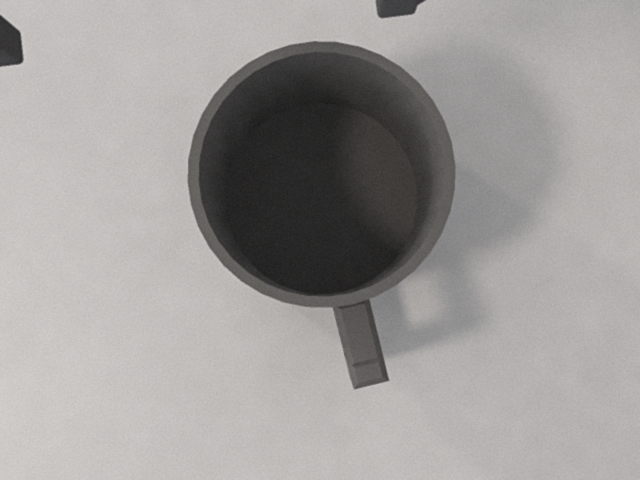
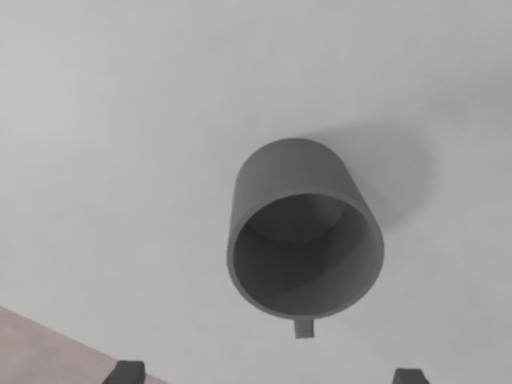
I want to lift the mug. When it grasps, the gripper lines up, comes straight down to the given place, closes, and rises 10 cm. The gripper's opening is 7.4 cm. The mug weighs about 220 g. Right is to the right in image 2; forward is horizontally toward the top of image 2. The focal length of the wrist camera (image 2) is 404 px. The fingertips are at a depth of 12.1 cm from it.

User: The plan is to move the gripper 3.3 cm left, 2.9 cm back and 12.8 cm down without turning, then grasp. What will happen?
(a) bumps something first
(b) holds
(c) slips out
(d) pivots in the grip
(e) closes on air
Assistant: b

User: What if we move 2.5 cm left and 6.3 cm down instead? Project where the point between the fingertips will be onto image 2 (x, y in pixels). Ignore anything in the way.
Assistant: [209, 255]
